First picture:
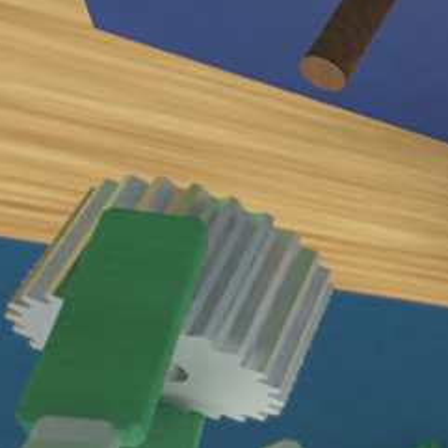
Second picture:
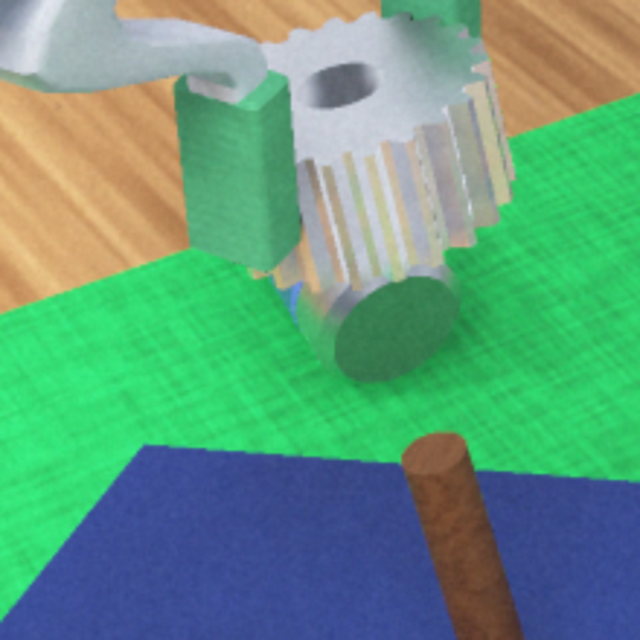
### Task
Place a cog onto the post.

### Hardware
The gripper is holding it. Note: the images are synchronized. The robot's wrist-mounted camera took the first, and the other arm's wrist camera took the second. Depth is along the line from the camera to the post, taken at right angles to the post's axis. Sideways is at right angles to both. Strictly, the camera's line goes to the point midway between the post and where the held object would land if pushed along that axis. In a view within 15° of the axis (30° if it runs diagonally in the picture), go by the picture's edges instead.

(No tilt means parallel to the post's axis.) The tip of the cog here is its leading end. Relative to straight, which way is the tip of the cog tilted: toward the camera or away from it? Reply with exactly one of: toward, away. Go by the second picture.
away

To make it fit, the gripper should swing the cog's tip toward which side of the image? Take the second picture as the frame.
Right

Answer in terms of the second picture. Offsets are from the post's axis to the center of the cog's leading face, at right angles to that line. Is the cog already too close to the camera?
No

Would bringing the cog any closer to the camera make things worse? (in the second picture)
No
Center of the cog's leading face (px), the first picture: [211, 248]
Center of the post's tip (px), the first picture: [322, 74]
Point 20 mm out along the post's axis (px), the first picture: [242, 201]
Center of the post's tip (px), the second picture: [434, 452]
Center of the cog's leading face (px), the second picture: [369, 204]
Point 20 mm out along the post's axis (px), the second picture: [379, 273]
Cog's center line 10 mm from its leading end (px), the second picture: [345, 109]
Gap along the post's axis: 26.6 mm
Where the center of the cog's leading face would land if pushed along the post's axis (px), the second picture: [442, 445]
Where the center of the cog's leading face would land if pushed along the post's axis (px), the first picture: [325, 69]

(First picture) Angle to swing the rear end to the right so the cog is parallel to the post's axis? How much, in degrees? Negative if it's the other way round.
-4

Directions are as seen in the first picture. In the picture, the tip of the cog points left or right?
left
